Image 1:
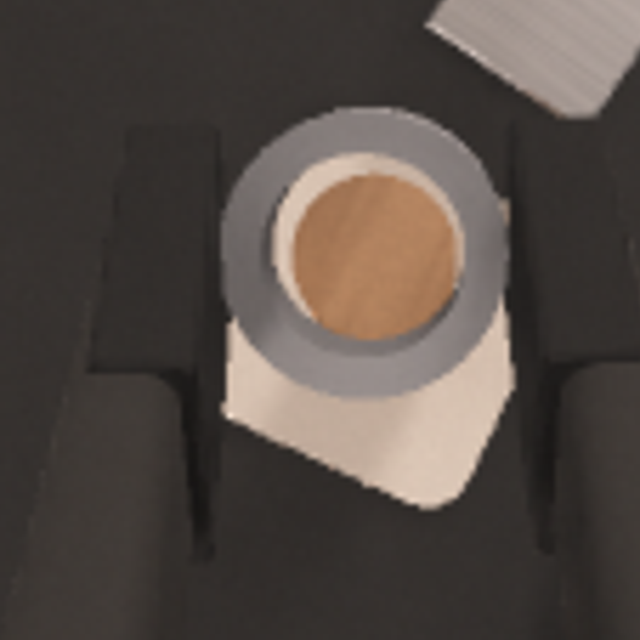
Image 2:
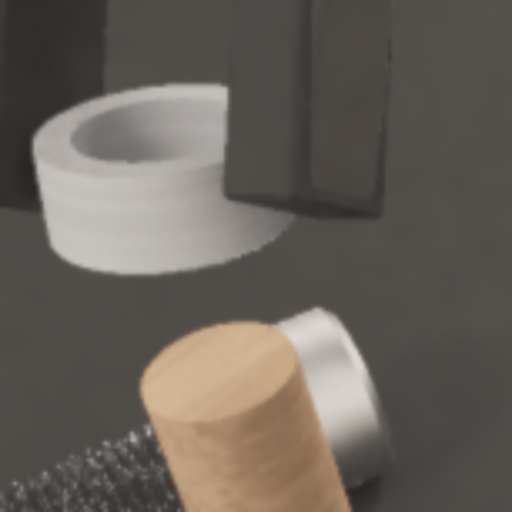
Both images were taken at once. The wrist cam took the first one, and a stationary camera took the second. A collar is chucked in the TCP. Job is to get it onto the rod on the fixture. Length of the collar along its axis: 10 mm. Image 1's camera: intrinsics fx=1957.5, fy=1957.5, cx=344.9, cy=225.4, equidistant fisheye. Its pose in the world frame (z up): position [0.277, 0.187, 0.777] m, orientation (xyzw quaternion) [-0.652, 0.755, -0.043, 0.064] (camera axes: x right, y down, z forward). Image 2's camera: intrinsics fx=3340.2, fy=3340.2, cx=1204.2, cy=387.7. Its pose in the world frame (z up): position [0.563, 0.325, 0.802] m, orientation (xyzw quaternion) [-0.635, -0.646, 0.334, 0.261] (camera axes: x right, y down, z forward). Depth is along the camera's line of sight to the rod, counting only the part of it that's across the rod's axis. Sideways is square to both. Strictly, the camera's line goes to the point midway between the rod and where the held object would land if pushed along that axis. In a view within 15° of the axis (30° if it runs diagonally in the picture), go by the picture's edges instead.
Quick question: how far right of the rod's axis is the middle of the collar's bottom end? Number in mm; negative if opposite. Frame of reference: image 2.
0.7
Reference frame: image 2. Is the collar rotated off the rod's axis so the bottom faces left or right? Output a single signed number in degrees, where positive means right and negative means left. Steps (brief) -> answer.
Bottom at (174, 225)
10 mm back along its center line: (159, 133)
If it were straight, that would be at (145, 145)
The difference has a component of 16.6 px right
At about 10.42 px/mm, that's 16.6 / 10.42 = 1.6 mm
Its rear end leans asin(1.6 / 10) = 9° that way, so its bottom points left
Answer: -9
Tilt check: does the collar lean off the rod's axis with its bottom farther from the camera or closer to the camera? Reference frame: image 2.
Closer
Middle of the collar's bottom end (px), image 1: (369, 243)
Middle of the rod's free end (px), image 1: (374, 255)
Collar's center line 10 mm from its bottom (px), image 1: (363, 255)
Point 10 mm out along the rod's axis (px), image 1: (371, 241)
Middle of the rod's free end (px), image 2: (219, 371)
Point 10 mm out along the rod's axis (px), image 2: (192, 296)
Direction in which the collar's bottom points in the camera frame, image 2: [0.01, 0.89, 0.45]
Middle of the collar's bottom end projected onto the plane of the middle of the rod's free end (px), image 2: (223, 362)
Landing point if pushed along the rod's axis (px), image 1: (375, 270)
